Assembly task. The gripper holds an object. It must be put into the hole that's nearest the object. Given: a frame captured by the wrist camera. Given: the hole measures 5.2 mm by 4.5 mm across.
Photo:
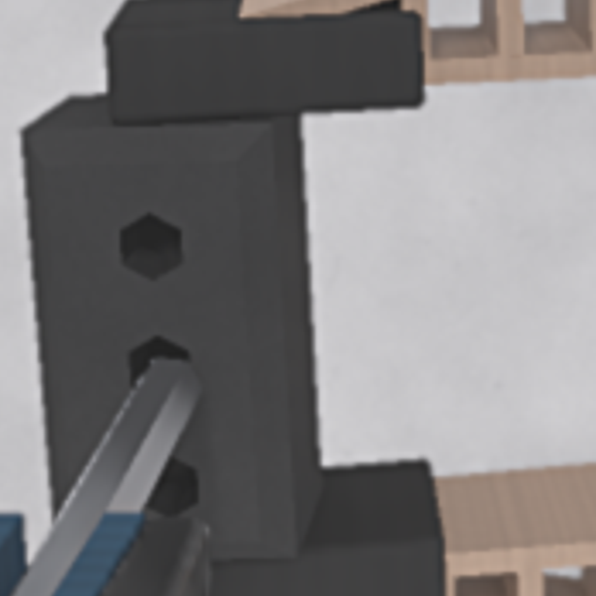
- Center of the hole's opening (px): (159, 368)
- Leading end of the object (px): (171, 384)
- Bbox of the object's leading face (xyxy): [140, 356, 201, 411]
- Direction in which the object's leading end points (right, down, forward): [0.00, -0.24, 0.97]
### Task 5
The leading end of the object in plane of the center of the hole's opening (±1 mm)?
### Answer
Yes
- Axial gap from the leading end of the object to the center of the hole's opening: 0.7 mm
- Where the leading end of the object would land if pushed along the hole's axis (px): (173, 381)
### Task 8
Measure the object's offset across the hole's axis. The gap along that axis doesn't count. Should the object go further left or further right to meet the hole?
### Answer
left
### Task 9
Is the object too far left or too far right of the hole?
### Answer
right
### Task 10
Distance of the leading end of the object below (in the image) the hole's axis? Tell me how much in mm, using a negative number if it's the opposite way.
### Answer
1.0
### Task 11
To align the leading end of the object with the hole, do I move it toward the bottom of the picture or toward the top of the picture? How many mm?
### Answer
1.0 mm up
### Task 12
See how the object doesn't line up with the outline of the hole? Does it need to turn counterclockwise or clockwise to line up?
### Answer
clockwise
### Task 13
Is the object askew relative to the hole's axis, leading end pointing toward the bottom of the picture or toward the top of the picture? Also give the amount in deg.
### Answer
3 deg up
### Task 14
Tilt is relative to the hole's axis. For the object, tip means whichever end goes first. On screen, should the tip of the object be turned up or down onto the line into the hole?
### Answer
down
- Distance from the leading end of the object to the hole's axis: 1.4 mm
